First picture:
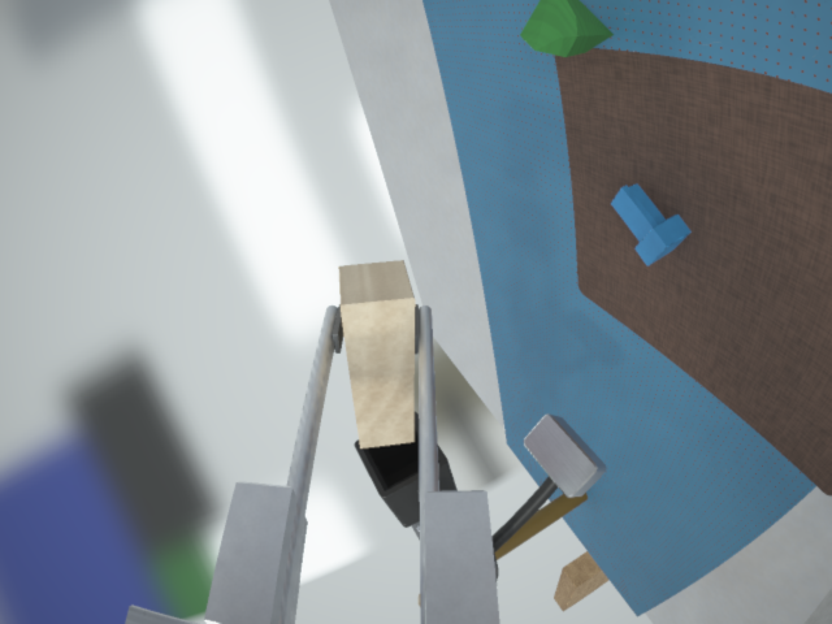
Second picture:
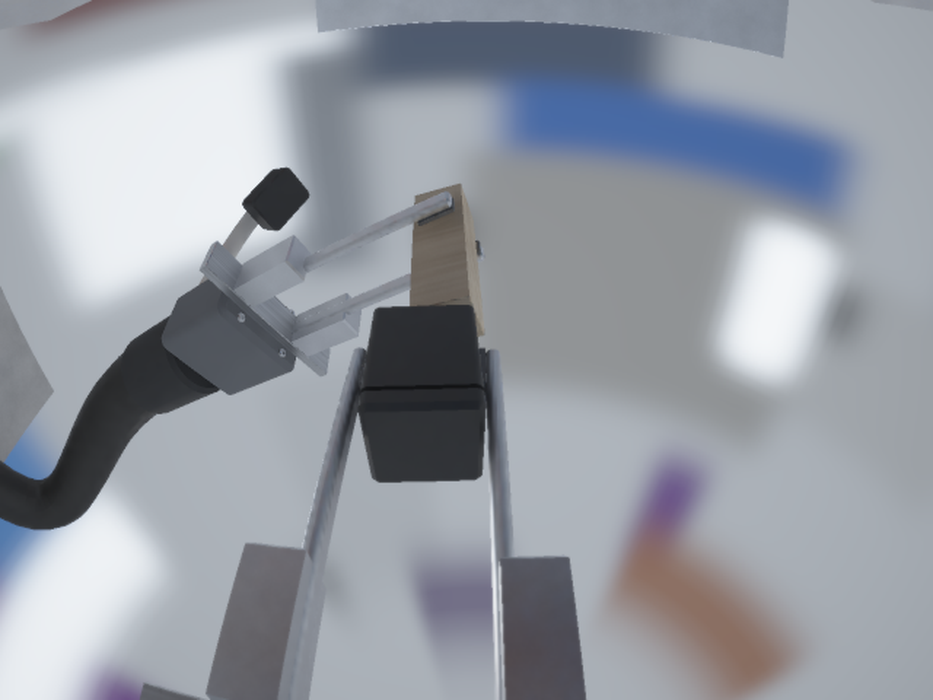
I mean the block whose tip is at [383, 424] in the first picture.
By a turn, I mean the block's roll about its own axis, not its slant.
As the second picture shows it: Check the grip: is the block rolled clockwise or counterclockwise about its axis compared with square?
Clockwise

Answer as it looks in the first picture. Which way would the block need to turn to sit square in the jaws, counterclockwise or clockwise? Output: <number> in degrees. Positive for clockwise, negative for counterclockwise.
9.7

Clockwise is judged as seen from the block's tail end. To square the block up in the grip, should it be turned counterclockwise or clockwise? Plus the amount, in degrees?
9.7° clockwise
